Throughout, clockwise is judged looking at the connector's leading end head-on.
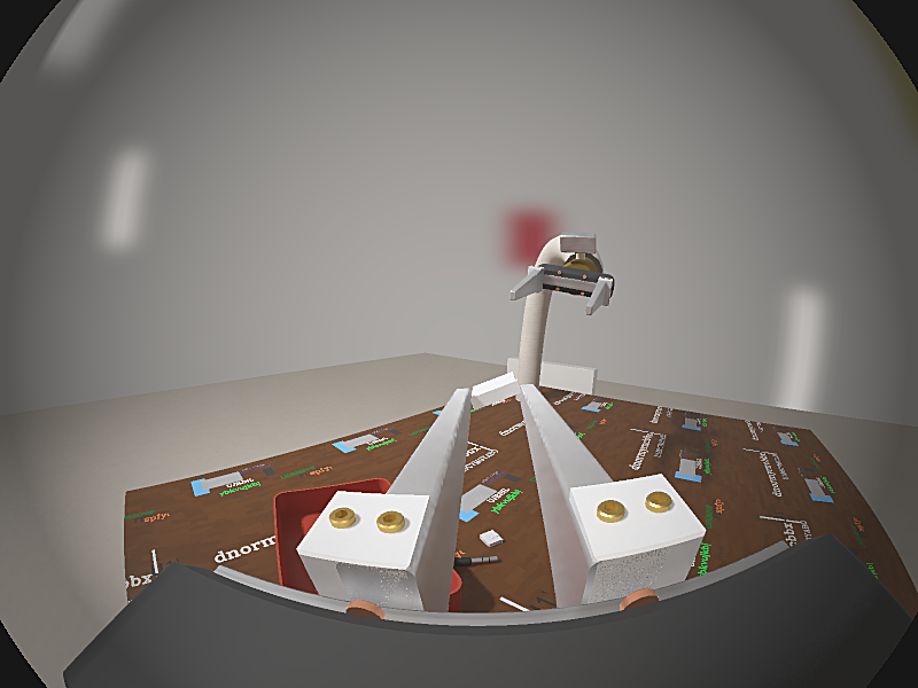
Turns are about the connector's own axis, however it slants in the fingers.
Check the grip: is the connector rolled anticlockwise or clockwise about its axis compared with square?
Clockwise
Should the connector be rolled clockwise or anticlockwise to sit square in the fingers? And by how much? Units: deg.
Anticlockwise, 18 degrees
